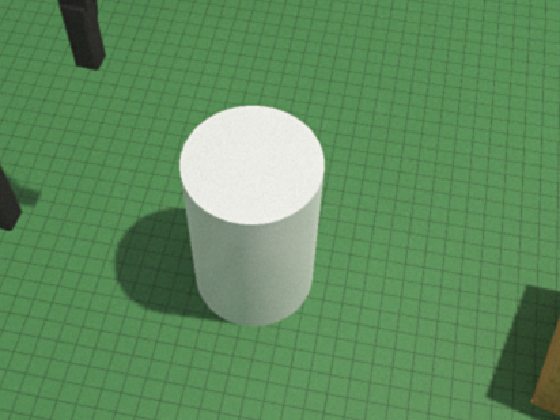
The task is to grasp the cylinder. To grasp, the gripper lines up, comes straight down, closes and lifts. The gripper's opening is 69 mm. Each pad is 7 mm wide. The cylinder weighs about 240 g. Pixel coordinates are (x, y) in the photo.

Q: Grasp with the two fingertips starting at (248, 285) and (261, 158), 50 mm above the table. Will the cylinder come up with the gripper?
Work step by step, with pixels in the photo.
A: Way in: clear.
The fingers overlap it by 48 mm from their tips.
Width at the pads: 59 mm
Once gripped, the pads press on it head-on.
Weight: about 240 g
Center of mass: (253, 223), 1 mm horizontally from the middle of where it's gripped
The pads can hold that.
Answer: Yes.
